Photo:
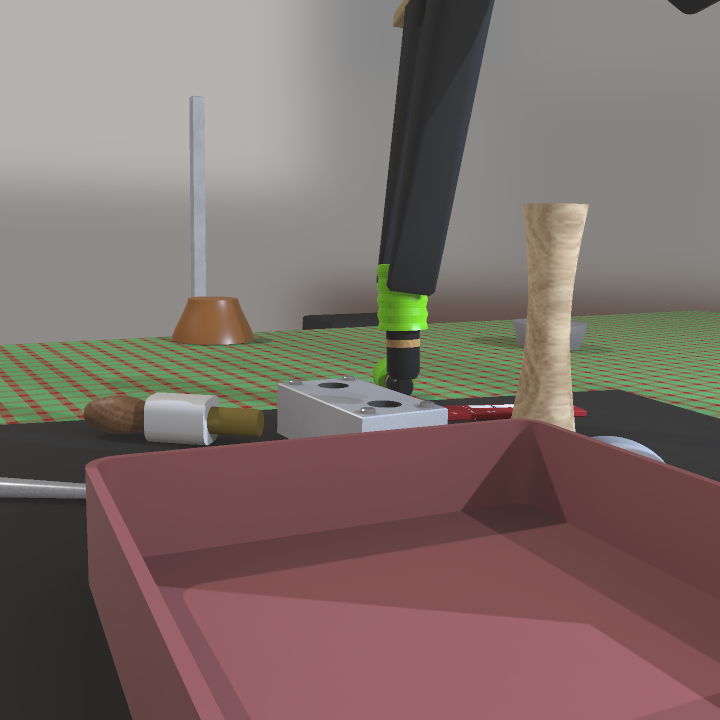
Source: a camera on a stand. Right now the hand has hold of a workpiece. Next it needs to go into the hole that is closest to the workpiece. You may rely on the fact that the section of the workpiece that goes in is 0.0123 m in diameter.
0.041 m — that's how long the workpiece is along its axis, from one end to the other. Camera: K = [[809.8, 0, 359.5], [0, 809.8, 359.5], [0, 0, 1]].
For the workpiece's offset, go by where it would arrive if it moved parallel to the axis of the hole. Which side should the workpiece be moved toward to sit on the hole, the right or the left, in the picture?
left
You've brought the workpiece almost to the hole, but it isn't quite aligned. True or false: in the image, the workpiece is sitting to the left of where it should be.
False
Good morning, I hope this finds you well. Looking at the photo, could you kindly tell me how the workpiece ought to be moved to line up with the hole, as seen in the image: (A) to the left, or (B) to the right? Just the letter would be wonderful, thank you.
A
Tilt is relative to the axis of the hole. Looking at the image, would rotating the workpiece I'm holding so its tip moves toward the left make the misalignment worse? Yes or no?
No
